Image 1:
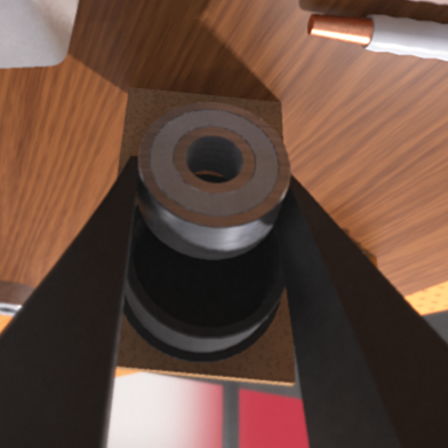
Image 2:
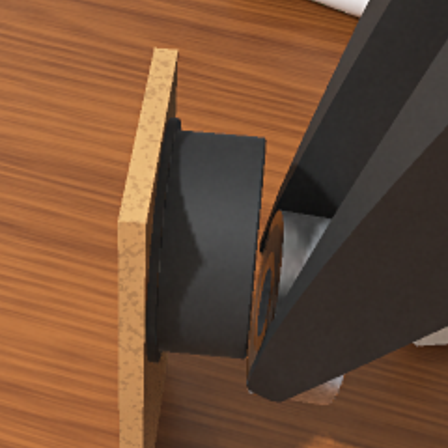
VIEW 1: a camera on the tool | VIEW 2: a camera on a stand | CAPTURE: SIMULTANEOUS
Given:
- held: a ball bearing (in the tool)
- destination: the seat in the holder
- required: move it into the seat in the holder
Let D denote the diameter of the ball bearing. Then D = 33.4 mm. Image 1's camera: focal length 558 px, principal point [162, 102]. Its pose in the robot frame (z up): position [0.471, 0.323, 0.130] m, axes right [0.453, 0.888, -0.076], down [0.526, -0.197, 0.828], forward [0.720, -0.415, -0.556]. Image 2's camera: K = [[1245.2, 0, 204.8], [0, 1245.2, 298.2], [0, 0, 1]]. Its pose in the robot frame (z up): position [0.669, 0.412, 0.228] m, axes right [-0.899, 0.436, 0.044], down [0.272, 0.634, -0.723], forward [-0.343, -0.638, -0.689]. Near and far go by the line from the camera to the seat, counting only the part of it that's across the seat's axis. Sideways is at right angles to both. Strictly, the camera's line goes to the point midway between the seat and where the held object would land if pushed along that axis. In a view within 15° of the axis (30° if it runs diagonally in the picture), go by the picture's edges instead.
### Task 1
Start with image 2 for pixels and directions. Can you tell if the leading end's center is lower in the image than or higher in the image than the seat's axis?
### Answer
lower
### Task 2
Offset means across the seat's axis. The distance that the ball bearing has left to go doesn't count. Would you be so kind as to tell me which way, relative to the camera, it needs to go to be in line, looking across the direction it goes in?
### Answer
Toward the camera
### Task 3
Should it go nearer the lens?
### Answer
Yes
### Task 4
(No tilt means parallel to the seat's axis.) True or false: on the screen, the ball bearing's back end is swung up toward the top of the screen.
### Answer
False
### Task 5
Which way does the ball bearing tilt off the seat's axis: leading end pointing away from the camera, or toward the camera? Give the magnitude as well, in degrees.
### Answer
toward, 6 degrees
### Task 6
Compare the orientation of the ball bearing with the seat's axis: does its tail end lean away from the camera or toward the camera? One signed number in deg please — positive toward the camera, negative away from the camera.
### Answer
-6
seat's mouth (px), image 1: [206, 249]
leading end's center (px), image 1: [207, 193]
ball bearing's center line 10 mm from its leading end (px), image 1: [212, 169]
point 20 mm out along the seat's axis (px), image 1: [219, 215]
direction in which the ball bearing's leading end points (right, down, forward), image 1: [-0.04, 0.65, 0.76]
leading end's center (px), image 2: [264, 301]
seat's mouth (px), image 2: [256, 248]
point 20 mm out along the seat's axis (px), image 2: [372, 259]
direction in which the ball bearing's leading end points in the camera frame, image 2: [-0.98, -0.16, -0.08]
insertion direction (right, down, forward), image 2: [-1.00, -0.09, 0.03]
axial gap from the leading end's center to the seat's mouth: 2.3 mm
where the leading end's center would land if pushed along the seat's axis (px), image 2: [251, 300]
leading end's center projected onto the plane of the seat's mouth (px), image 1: [206, 197]
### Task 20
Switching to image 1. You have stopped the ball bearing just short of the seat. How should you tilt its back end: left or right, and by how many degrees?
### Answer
Right, 4°
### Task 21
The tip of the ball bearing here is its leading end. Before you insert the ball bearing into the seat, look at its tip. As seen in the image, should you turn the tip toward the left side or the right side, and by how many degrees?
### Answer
The left side, 4 degrees
